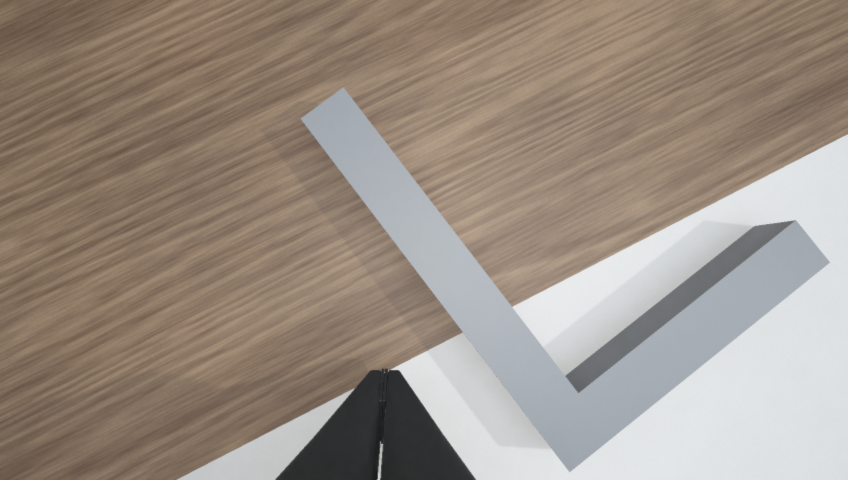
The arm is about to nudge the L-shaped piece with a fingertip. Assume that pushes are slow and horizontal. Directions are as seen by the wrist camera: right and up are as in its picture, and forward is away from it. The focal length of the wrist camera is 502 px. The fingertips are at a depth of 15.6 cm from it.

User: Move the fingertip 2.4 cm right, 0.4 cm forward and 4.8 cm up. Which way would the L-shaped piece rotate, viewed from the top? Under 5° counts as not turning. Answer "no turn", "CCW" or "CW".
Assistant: CW

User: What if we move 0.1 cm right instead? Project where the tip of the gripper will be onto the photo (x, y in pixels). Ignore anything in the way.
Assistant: [389, 389]

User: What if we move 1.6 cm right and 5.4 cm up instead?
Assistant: [436, 216]
